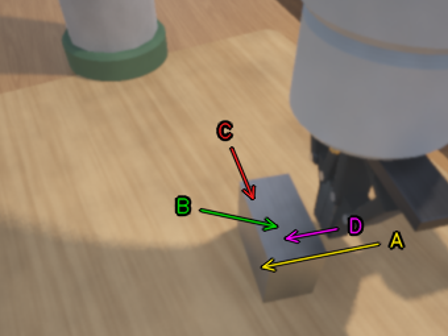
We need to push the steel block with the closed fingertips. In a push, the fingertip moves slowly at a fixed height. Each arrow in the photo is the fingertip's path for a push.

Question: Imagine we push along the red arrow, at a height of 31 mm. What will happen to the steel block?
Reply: It slides, and turns counterclockwise by about 5° (seen from above).
